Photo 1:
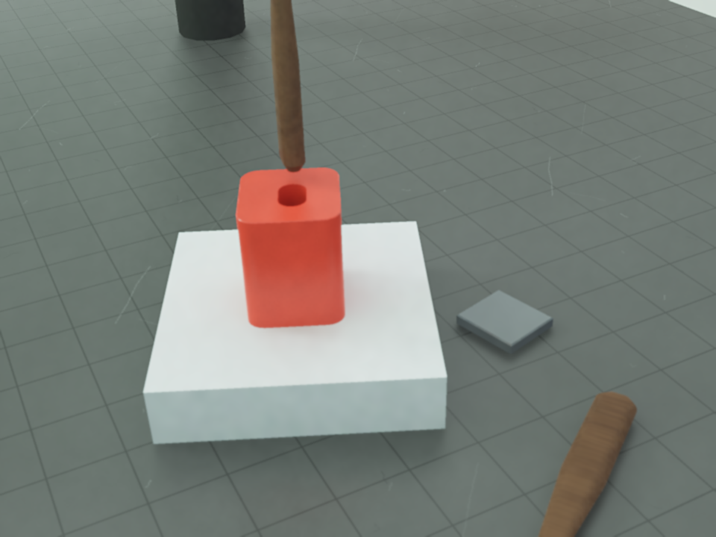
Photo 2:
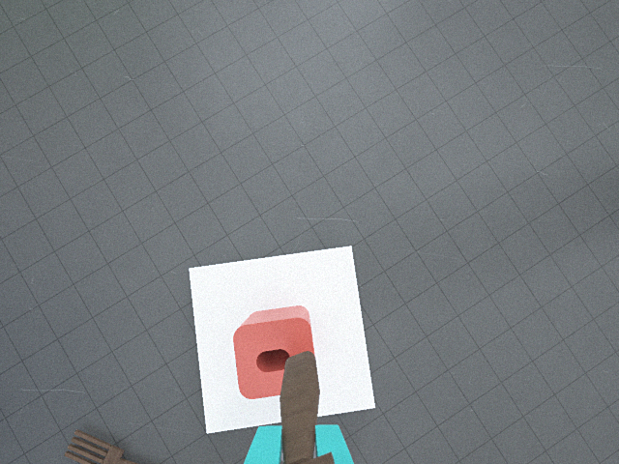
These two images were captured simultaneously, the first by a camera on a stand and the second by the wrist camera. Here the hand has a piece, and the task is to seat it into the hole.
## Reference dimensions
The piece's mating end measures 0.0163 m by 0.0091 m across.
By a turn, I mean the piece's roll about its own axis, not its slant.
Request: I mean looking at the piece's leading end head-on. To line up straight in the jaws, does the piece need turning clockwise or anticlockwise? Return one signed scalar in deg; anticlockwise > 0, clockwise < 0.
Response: 20
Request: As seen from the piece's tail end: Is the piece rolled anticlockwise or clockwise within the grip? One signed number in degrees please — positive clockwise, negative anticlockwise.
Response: -20
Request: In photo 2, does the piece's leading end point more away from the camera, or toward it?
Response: Away
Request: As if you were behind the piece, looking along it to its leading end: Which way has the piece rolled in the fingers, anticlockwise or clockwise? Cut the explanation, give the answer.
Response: Anticlockwise
